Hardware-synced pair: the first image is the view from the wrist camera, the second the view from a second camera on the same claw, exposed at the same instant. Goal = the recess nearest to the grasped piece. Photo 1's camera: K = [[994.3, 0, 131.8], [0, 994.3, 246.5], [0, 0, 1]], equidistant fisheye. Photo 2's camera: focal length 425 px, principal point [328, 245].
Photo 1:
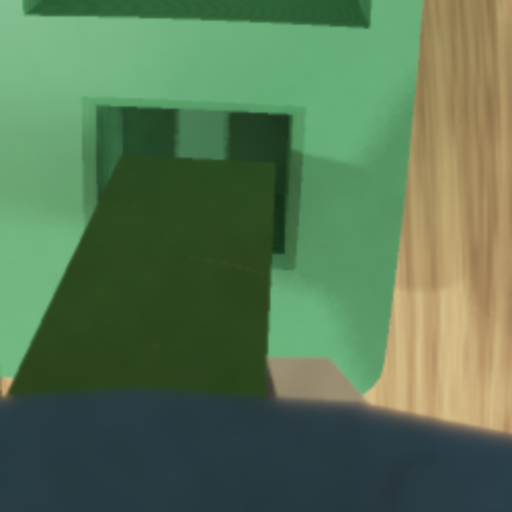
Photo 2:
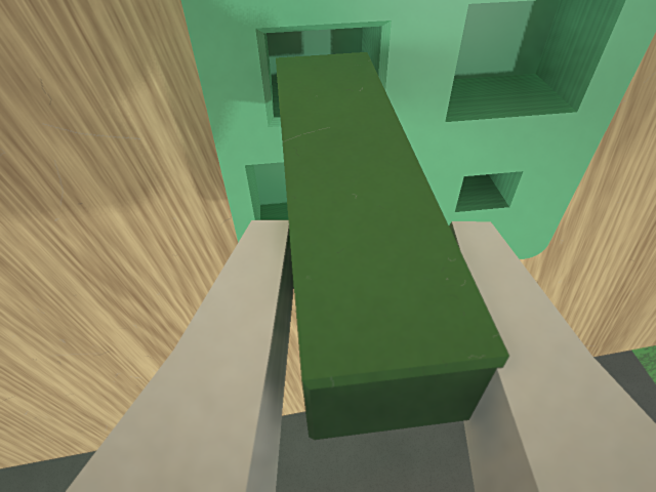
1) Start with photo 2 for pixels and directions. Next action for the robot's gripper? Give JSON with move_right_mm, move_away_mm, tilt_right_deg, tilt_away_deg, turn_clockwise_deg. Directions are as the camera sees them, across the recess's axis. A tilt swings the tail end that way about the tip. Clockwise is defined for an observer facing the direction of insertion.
{"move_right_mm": 1.2, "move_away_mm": 1.3, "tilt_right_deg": 0, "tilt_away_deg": 0, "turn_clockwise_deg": 0}
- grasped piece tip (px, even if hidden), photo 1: [197, 206]
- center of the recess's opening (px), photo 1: [190, 185]
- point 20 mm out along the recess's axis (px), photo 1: [177, 237]
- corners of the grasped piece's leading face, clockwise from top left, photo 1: [127, 158], [270, 165], [265, 253], [127, 245]
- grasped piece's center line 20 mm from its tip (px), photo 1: [183, 263]
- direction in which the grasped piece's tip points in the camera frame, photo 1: [0.14, -0.40, 0.90]
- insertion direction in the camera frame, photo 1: [0.14, -0.40, 0.90]
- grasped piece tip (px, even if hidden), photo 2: [322, 84]
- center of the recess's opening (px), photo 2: [325, 77]
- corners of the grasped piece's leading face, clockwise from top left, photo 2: [278, 59], [363, 54], [361, 106], [283, 112]
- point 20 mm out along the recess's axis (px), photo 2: [335, 114]
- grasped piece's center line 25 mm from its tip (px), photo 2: [334, 136]
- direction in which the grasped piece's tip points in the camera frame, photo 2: [-0.12, -0.71, 0.70]
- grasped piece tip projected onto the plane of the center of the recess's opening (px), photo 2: [319, 74]
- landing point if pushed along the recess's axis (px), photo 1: [200, 191]

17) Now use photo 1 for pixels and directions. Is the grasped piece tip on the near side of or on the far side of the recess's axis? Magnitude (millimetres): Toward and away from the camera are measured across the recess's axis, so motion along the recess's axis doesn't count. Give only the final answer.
0.7 mm to the far side

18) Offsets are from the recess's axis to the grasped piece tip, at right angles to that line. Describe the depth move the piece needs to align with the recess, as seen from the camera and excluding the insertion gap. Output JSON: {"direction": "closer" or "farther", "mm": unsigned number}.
{"direction": "closer", "mm": 0.7}
